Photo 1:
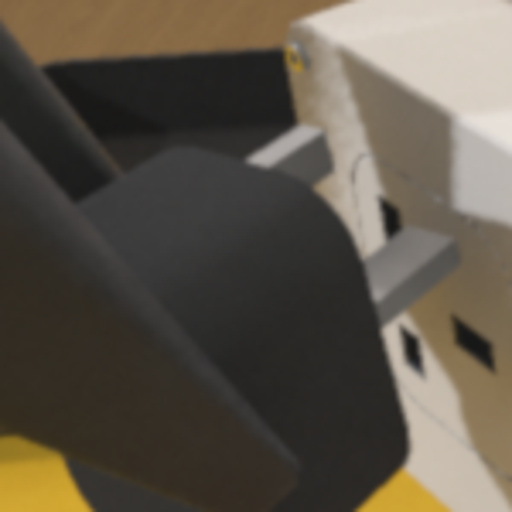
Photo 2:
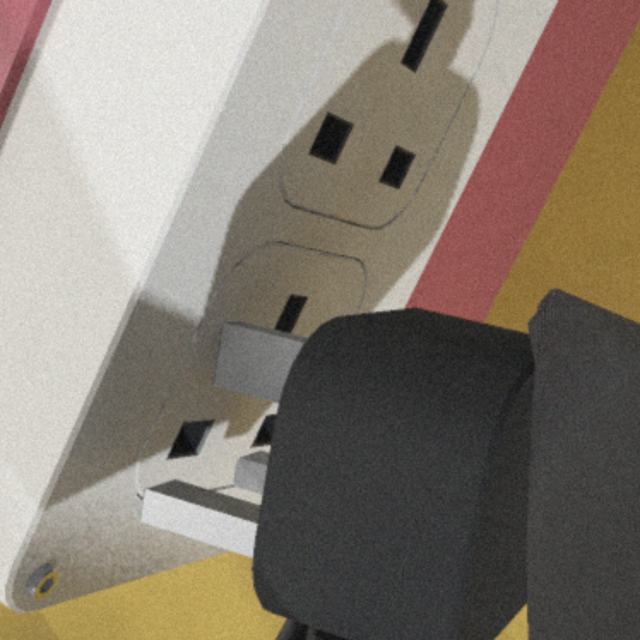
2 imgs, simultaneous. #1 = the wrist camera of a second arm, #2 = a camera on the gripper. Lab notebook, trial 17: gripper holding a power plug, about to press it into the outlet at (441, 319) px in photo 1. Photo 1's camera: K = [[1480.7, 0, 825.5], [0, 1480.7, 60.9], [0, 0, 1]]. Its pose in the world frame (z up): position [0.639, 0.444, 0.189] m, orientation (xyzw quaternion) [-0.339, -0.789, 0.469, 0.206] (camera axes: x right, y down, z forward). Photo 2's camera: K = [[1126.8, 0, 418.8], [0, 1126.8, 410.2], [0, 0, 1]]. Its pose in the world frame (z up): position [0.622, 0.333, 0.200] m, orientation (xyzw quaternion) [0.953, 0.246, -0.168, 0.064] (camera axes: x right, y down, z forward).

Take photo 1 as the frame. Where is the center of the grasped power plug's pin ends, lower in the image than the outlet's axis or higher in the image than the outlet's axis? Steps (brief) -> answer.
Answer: Leading end at (394, 230), outlet at (441, 319)
Gap along the axis ≈ 3.1 mm
Pushed straight in, it lands at (414, 221)
Its miss has a component of 99.8 px up in the image
Scale that way ≈ 7.41 px/mm
Offset = 99.8 / 7.41 = 13.5 mm
So: higher

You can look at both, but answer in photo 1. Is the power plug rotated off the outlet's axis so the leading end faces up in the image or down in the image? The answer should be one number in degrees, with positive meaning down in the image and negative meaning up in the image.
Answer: -11

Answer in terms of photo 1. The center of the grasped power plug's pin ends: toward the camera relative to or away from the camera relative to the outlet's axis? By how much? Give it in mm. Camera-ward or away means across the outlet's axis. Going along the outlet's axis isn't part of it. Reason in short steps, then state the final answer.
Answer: Photo 1: leading end at (394, 230), outlet at (441, 319)
Photo 2: leading end at (214, 410), outlet at (261, 374)
Let g be the gap along the axis, d the offset away from photo 1's camera, and s the offset downward in photo 1
s ≈ -13.5 mm
In photo 1 it looks 0.1 mm out along the axis: 0.92 g + 0.39 d + 0.01 s = 0.1
In photo 2 it looks 6.9 mm across the axis (down is positive): 0.59 d - 0.81 s = 6.9
Solving: g = 3.2 mm, d = -6.8 mm
So: toward, 6.8 mm

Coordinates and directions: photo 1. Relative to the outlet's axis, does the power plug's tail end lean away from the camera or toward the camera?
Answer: toward

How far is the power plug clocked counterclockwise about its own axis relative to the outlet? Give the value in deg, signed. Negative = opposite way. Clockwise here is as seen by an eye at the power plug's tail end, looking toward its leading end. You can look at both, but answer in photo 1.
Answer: 5
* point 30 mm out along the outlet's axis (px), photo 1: (234, 429)
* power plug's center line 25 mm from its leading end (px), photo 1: (248, 342)
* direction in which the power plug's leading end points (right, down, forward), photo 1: [0.47, -0.44, 0.76]
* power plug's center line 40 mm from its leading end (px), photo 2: (515, 494)
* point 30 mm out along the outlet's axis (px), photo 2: (441, 485)
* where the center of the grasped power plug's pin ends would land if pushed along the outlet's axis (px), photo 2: (195, 398)
